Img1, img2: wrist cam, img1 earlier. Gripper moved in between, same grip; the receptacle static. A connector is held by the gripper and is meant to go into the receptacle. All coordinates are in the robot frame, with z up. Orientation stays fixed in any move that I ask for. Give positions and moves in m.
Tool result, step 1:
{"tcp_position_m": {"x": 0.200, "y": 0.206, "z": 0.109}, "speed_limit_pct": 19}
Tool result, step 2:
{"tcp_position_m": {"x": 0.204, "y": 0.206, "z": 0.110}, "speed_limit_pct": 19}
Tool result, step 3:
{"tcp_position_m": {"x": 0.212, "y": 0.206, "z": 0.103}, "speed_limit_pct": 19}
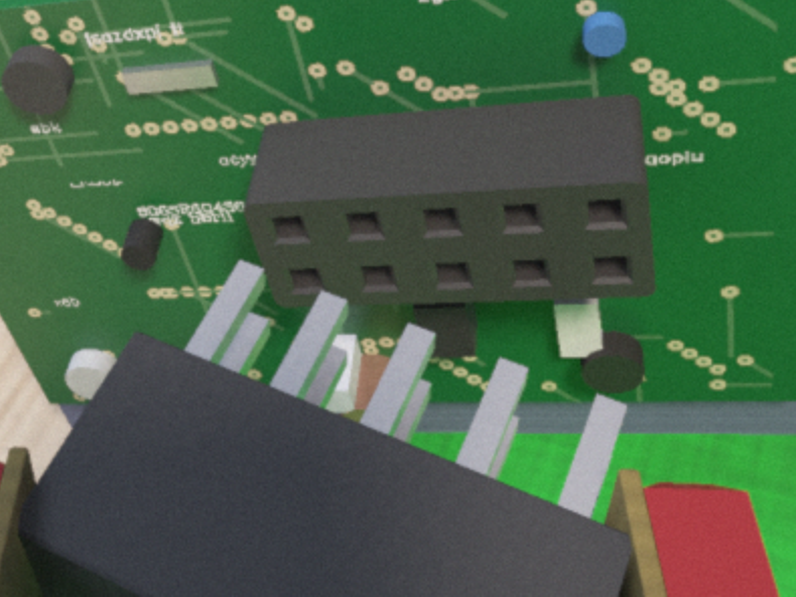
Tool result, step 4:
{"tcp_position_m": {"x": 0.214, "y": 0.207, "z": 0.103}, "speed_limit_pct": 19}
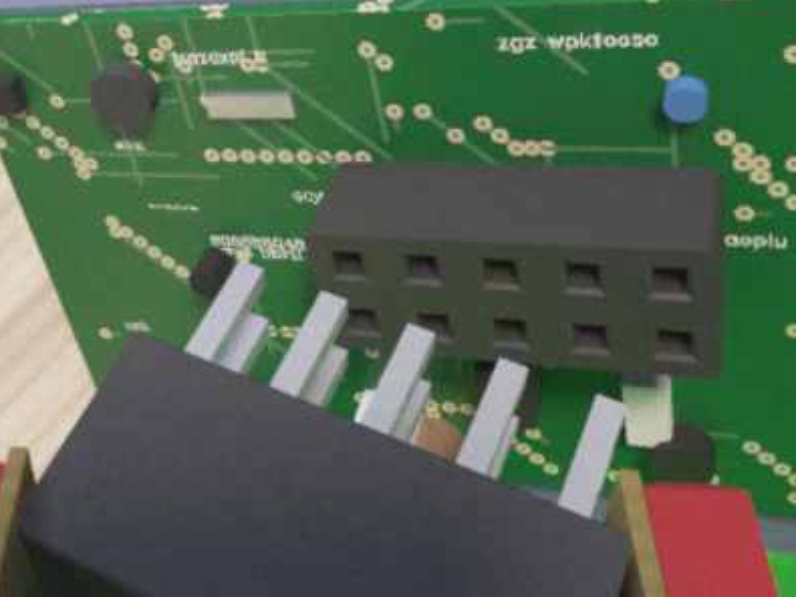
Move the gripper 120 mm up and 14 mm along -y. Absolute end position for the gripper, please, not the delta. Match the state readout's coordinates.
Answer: {"x": 0.214, "y": 0.193, "z": 0.223}
